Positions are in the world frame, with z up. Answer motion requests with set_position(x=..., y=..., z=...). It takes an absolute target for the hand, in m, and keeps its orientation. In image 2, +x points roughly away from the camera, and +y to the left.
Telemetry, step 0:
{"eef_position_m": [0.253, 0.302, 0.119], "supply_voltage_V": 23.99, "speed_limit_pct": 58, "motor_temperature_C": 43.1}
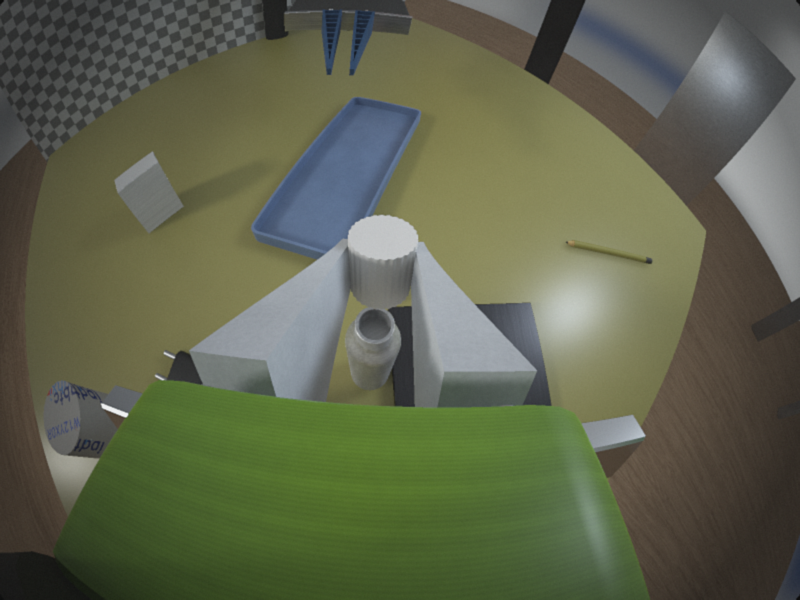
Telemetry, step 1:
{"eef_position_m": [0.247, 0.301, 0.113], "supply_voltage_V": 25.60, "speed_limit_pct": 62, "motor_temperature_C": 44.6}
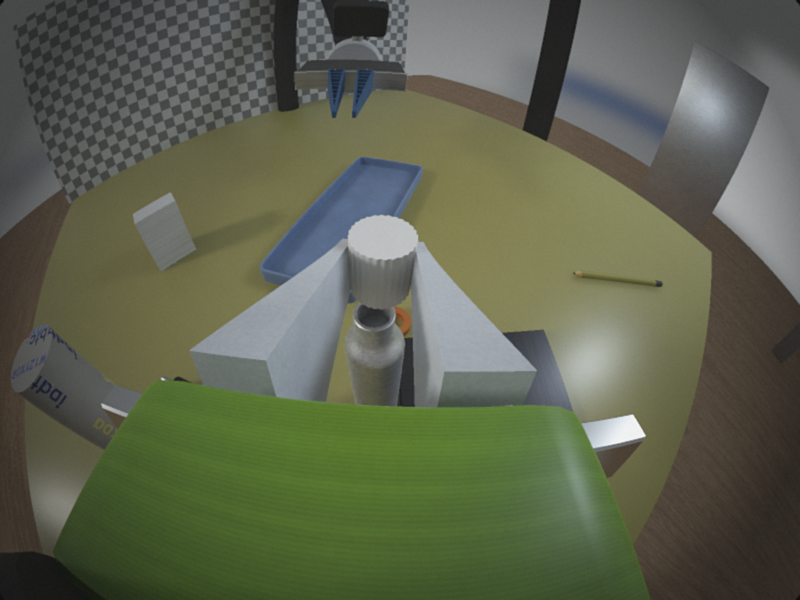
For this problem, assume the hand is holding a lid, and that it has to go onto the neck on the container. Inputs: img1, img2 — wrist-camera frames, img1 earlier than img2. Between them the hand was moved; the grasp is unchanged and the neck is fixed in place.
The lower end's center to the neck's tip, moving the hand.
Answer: set_position(x=0.244, y=0.303, z=0.101)
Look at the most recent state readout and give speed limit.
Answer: 62%
